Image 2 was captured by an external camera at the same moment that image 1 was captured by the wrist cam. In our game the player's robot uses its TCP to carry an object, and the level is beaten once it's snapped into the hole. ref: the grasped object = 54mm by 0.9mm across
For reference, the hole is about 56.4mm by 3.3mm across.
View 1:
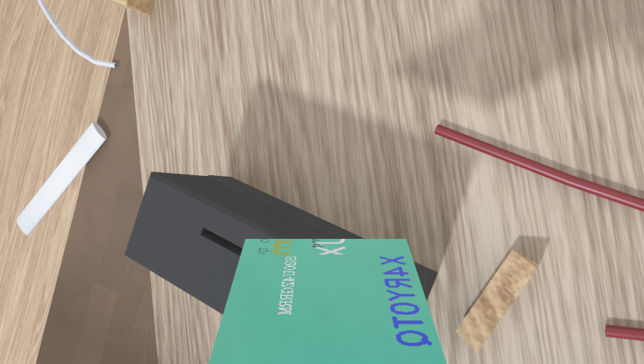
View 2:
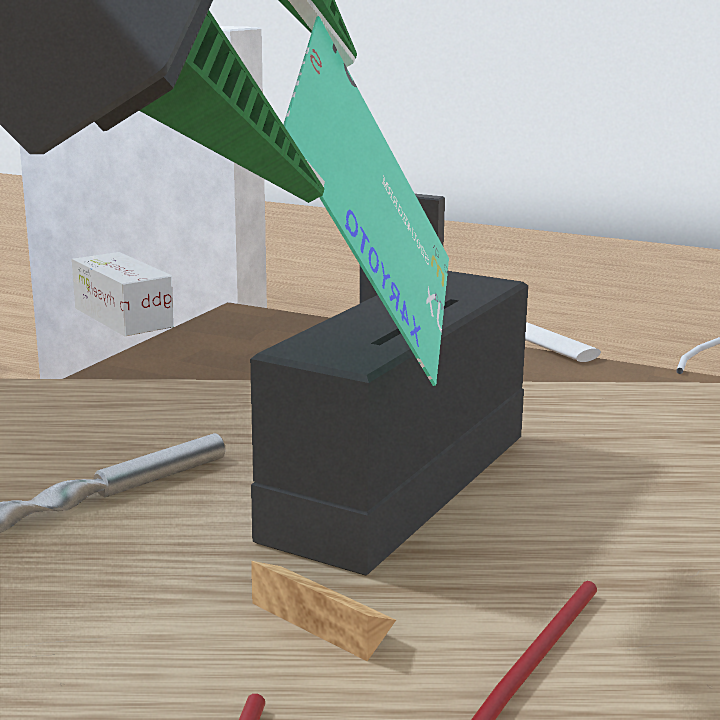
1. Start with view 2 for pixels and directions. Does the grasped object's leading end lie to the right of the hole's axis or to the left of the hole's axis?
right
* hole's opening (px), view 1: [256, 260]
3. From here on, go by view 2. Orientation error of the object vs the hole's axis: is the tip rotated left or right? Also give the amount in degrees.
25 deg right
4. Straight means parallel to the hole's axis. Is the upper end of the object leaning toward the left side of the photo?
Yes
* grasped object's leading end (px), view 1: [325, 239]
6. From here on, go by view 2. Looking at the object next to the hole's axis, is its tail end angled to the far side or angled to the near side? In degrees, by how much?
24 deg to the near side
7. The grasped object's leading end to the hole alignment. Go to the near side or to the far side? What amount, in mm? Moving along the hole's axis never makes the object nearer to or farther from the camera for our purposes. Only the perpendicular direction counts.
36 mm to the far side
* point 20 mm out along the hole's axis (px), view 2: [419, 259]
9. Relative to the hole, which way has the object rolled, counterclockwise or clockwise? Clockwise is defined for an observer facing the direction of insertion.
counterclockwise
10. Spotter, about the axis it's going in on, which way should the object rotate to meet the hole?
Clockwise
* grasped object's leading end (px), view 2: [441, 318]
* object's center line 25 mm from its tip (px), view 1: [326, 278]
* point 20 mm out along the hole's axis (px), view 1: [225, 265]
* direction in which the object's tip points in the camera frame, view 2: [0.44, 0.68, 0.59]
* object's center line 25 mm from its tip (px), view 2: [405, 254]
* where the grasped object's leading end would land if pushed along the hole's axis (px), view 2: [440, 357]
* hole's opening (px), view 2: [417, 320]
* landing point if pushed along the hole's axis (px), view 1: [339, 237]
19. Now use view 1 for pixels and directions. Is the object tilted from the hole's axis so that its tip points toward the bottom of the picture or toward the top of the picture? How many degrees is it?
27 deg up
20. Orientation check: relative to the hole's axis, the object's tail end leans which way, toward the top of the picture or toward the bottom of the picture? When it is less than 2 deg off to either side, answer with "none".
down
